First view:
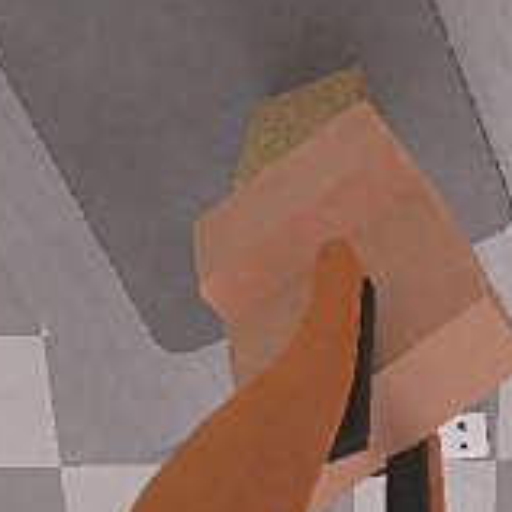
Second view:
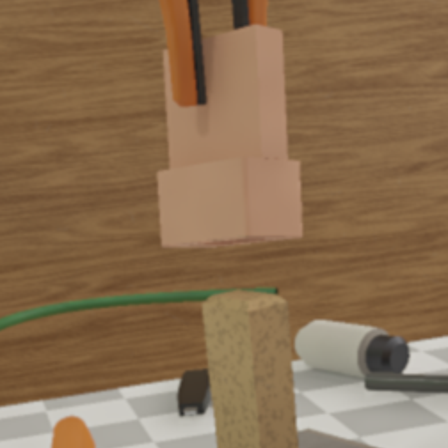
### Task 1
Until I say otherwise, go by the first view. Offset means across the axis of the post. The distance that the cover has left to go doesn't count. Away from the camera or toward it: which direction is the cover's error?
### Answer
Toward the camera.
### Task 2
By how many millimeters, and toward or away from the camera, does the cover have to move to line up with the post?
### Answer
1.6 mm away from the camera.
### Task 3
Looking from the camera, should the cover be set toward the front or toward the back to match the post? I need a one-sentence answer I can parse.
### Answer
It should be set toward the back.
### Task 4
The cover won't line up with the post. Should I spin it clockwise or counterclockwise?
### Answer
Spin it 13° clockwise.
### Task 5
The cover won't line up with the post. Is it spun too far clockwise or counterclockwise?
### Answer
It's spun 13° too far counterclockwise.
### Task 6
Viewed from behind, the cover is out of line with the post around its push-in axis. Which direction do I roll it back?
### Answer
Clockwise
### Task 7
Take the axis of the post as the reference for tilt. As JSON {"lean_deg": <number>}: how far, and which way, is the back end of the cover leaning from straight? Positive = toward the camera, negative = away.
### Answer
{"lean_deg": -3}
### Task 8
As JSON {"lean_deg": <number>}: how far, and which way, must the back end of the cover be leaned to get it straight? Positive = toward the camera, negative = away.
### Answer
{"lean_deg": 3}
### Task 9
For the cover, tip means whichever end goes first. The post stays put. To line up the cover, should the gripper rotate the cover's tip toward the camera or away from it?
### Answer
Rotate the tip 3° away from the camera.
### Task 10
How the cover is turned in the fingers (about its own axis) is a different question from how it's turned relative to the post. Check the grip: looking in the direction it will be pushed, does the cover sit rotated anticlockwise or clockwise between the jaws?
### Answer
It sits rotated anticlockwise between the jaws.
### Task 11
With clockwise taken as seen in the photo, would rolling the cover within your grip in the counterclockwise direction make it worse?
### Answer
Yes
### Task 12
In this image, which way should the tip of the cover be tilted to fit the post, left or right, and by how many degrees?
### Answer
Right, 11 degrees
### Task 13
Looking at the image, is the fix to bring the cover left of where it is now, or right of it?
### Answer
The fix is to bring it left.
